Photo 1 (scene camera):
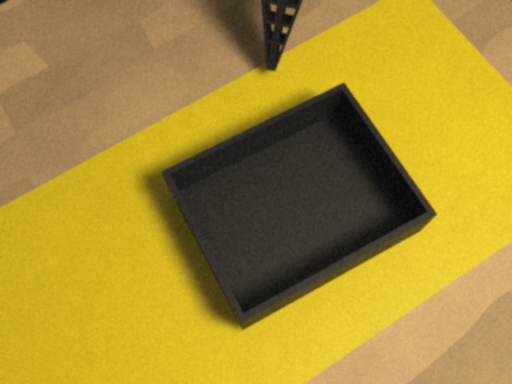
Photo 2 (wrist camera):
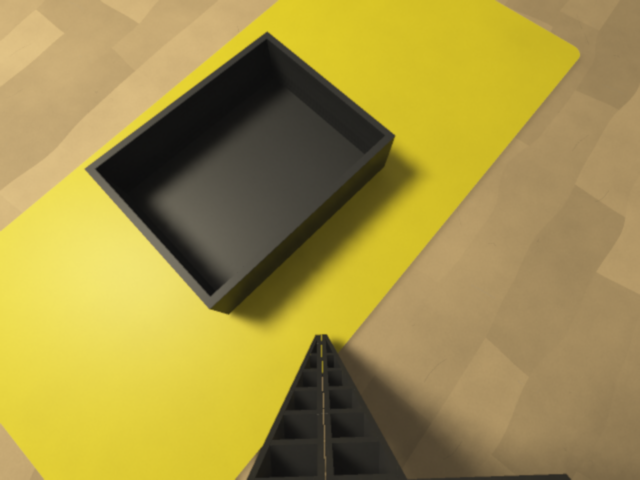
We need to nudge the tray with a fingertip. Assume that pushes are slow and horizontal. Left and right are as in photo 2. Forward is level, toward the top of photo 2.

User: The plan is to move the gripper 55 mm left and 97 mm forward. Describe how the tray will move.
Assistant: It slides, and turns clockwise by about 15° (seen from above).
